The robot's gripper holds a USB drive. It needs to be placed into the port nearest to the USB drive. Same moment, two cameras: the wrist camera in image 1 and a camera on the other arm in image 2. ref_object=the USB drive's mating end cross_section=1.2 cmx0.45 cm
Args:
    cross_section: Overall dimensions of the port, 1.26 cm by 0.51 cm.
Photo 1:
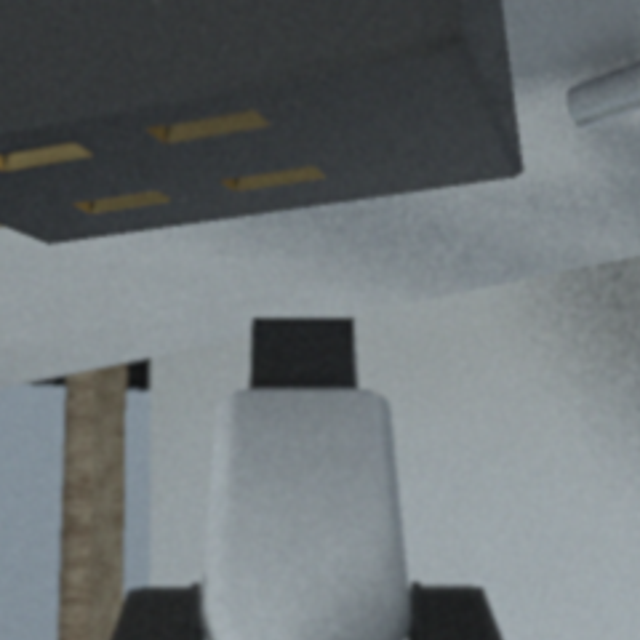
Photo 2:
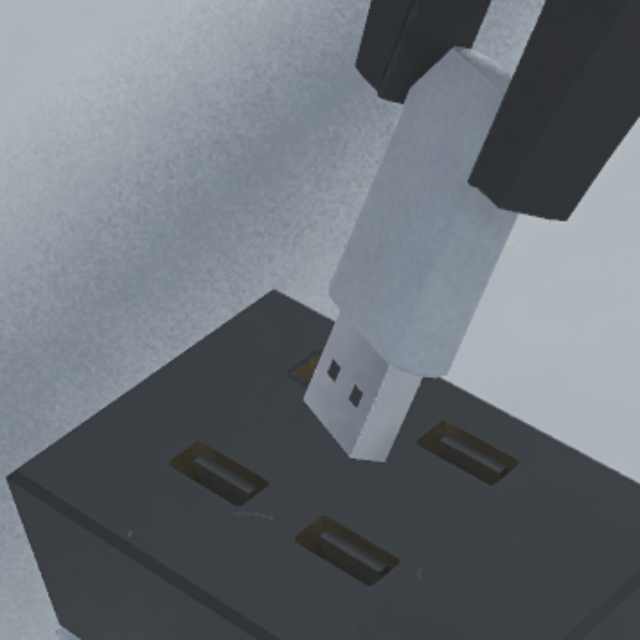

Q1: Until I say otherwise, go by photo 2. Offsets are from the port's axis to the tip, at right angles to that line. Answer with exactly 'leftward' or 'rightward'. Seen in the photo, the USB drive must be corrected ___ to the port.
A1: leftward
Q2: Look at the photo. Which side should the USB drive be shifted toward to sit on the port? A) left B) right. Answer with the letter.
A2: A
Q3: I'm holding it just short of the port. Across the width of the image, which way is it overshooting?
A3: To the right.
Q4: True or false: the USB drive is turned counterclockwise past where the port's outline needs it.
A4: False
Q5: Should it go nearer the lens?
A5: No
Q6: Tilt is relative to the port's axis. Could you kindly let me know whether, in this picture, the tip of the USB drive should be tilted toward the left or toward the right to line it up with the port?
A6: The tip should be tilted toward the right.
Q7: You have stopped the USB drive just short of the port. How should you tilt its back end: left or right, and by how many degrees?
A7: Left, 32°
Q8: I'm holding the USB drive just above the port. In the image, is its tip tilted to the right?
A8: No
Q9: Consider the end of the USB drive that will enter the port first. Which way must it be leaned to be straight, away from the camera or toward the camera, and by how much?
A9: Away from the camera, 14°
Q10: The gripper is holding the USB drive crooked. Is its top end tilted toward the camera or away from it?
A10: away
